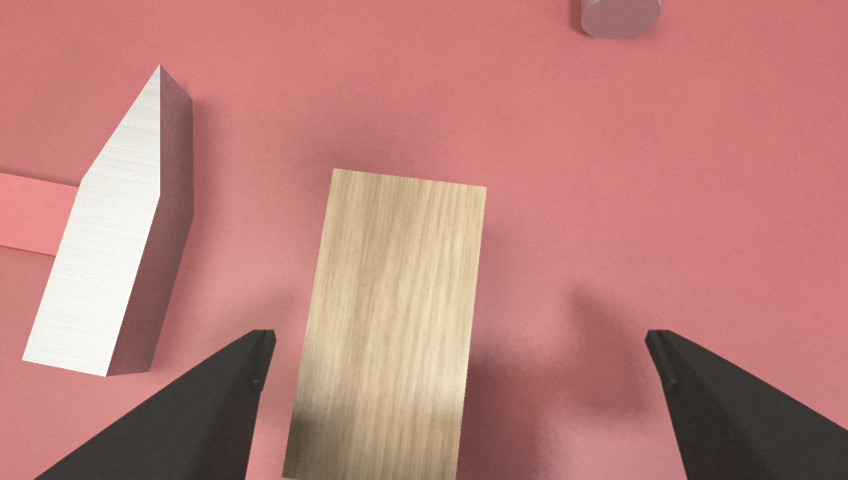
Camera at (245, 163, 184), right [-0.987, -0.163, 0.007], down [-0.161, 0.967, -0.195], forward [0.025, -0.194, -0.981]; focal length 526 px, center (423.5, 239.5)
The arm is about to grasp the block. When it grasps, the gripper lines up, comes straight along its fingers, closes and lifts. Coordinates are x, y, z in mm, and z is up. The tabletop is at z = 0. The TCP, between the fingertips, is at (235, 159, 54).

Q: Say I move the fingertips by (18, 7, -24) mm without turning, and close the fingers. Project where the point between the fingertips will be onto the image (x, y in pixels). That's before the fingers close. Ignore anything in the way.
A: (389, 351)

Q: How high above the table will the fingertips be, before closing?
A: 30 mm

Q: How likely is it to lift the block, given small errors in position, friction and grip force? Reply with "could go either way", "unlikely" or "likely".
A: likely
